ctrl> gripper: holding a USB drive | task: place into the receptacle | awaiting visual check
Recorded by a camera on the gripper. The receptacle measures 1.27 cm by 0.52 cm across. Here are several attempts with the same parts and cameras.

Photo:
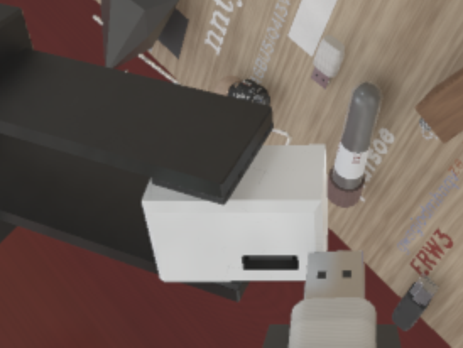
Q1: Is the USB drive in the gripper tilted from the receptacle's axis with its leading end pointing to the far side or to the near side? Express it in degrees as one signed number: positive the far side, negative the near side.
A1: 3

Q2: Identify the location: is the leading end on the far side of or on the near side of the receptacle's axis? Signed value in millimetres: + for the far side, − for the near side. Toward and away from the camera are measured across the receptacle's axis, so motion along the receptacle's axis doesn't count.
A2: -4.2

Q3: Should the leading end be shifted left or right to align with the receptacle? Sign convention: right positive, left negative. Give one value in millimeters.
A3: -14.4

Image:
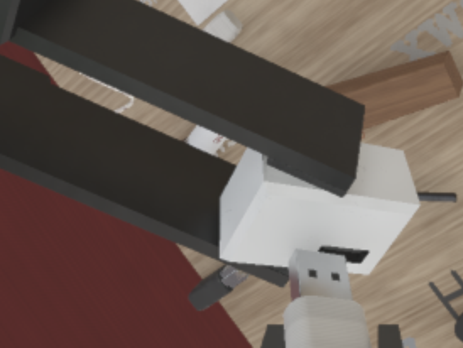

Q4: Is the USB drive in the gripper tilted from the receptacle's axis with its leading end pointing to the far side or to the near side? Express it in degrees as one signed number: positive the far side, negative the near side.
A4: 7

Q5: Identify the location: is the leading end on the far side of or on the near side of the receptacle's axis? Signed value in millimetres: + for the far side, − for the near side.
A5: -5.8

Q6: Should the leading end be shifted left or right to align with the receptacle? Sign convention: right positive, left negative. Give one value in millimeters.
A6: 5.7

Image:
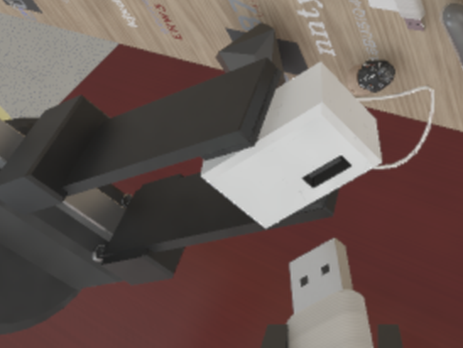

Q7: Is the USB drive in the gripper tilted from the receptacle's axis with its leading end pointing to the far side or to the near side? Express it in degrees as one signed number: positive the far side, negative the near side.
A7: -4

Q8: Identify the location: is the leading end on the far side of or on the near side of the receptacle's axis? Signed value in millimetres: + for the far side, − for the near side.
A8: -0.5

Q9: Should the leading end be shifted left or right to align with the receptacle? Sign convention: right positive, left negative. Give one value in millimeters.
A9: 2.9

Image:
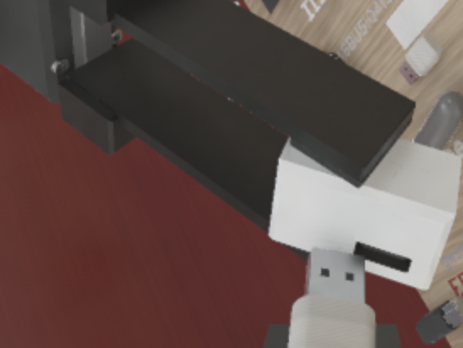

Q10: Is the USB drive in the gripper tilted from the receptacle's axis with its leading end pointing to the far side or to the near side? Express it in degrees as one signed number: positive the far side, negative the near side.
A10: 5

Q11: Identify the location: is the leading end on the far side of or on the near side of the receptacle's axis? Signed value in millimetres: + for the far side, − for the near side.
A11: 2.8

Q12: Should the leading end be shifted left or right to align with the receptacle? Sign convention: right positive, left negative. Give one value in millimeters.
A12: 9.7

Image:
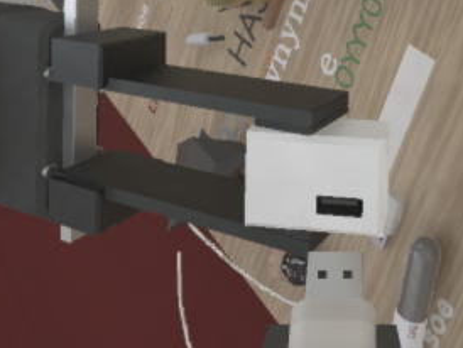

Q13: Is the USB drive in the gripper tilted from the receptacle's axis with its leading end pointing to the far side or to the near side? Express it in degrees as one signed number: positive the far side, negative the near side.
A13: -21

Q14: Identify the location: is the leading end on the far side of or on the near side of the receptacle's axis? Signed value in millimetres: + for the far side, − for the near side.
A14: -1.9

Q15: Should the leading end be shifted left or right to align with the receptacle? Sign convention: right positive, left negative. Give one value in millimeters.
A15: -2.9

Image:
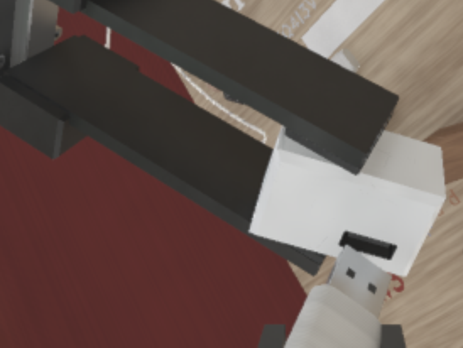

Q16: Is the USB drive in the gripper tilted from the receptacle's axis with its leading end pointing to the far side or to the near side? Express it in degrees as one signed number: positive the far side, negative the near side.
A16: 4

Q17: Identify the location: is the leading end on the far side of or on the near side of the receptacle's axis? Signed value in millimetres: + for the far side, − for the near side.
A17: 1.6

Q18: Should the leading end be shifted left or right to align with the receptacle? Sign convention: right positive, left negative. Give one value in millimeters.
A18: 0.4

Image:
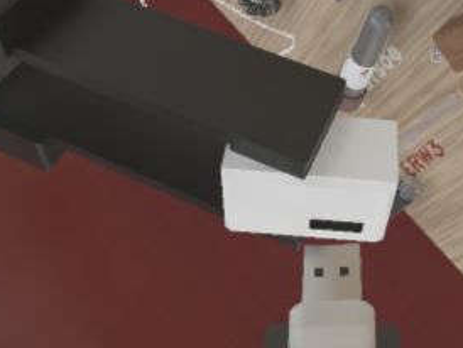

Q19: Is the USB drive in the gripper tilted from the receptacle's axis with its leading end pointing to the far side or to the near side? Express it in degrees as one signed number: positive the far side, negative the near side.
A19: 3

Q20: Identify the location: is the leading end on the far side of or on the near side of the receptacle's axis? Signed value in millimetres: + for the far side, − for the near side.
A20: -4.8

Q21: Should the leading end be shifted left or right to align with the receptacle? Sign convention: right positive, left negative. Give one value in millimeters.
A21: 0.5

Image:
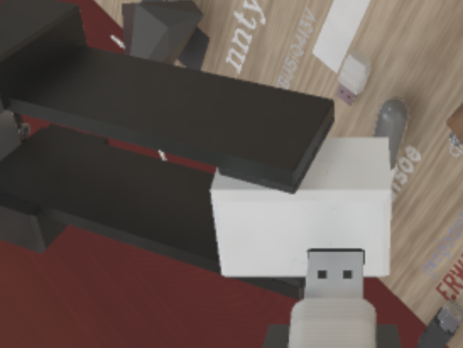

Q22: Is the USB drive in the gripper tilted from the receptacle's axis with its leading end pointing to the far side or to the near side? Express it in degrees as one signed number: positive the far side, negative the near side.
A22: 0

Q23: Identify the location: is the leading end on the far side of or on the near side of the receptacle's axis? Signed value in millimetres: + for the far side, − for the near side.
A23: 0.0

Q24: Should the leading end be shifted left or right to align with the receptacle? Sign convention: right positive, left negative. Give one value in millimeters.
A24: 0.0
